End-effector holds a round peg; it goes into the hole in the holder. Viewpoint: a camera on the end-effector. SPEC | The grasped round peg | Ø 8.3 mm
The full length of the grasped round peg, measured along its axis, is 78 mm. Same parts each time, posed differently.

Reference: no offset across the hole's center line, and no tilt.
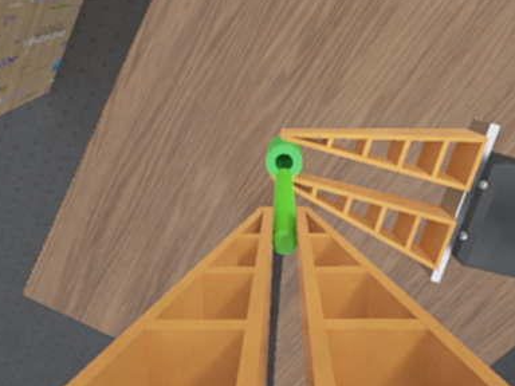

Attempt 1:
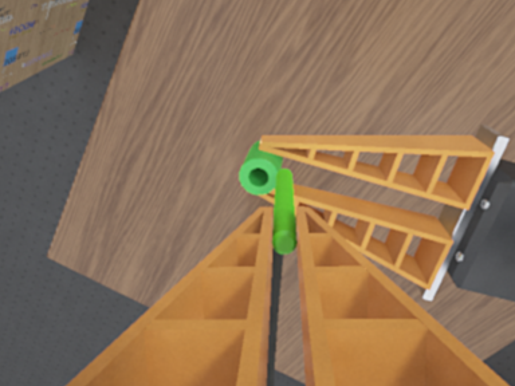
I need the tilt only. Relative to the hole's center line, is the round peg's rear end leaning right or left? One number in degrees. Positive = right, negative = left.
3
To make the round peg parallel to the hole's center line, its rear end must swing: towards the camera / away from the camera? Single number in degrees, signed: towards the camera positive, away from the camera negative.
-7
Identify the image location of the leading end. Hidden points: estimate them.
(284, 175)
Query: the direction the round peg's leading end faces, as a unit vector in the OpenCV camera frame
[0.01, -0.19, 0.98]
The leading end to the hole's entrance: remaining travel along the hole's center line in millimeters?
5 mm

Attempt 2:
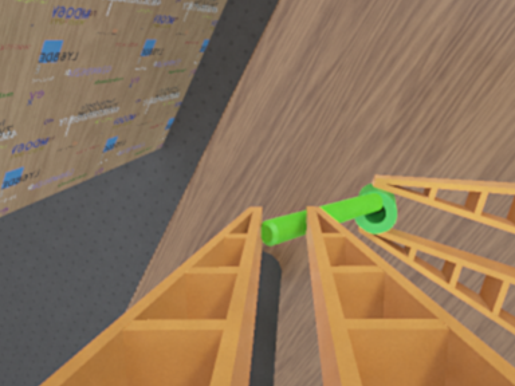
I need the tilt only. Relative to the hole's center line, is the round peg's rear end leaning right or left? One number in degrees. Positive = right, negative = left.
-25
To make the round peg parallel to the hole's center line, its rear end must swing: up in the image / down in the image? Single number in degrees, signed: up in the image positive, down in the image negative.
0
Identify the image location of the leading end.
(376, 201)
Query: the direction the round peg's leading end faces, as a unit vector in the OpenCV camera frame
[0.64, -0.02, 0.77]
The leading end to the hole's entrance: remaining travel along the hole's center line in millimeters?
Can't tell exactly when looking along the axis: about 0 to 13 mm. A look from the side would help.

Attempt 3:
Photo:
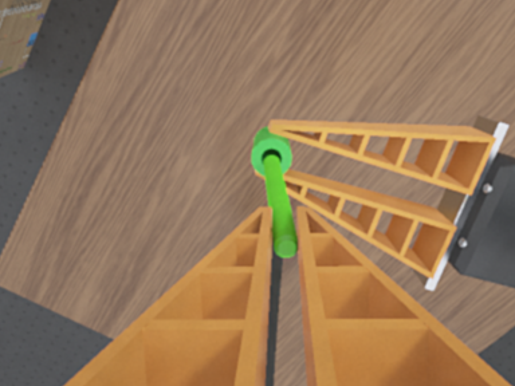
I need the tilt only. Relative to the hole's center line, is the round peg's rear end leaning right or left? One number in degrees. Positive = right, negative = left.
3
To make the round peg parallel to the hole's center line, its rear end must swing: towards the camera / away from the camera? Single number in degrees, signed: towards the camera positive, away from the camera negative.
4
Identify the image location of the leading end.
(271, 162)
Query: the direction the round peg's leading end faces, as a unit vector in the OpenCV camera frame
[-0.08, -0.29, 0.95]
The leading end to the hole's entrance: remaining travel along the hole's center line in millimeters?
3 mm

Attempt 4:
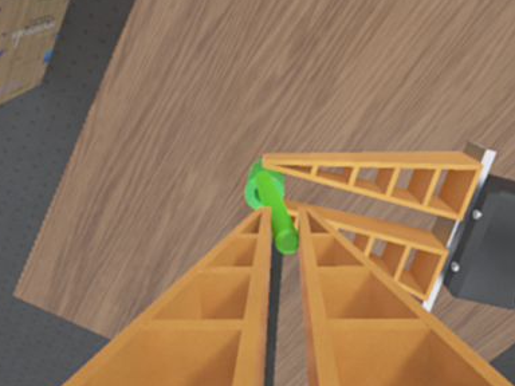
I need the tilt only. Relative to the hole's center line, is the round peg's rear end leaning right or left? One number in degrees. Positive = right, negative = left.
8
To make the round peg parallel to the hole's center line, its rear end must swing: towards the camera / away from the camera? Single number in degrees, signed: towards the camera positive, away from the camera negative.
-4
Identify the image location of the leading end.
(262, 178)
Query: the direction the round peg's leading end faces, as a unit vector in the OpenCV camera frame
[-0.15, -0.17, 0.97]
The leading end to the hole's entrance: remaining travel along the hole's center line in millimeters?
10 mm

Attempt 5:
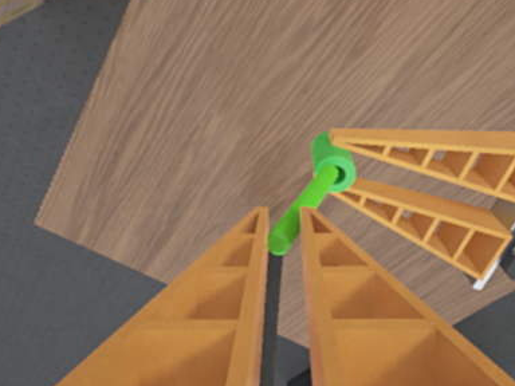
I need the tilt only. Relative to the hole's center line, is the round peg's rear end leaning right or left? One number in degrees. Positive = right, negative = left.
-16
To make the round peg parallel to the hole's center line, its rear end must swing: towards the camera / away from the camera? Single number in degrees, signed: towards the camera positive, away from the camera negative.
-13
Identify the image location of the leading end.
(330, 171)
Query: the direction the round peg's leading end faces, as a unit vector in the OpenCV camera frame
[0.33, -0.22, 0.92]
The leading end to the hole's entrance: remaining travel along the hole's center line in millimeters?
1 mm
